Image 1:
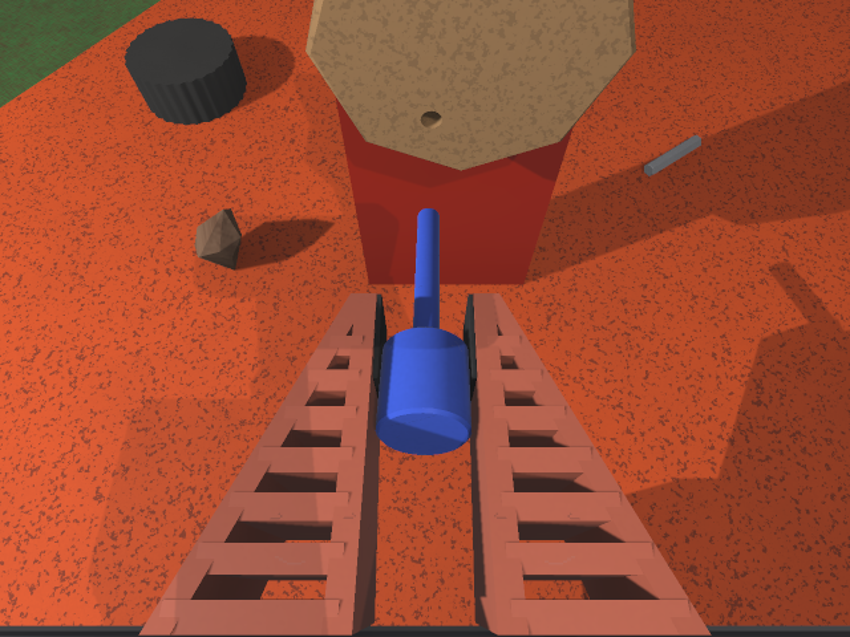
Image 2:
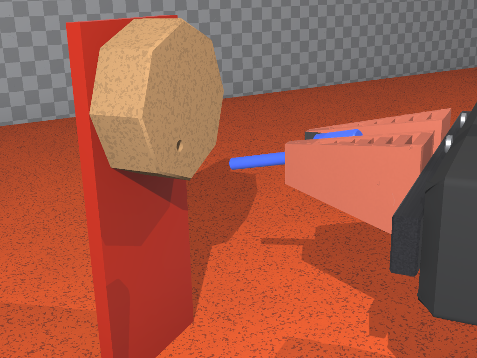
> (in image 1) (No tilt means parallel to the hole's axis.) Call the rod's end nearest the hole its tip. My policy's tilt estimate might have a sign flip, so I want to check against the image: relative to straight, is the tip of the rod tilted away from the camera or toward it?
The tip is tilted away from the camera.
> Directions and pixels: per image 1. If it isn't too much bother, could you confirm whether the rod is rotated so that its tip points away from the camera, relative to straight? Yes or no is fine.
Yes
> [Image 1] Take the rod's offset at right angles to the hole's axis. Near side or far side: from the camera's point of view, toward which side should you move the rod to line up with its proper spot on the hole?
Near side
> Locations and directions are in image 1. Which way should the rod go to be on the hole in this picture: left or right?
right
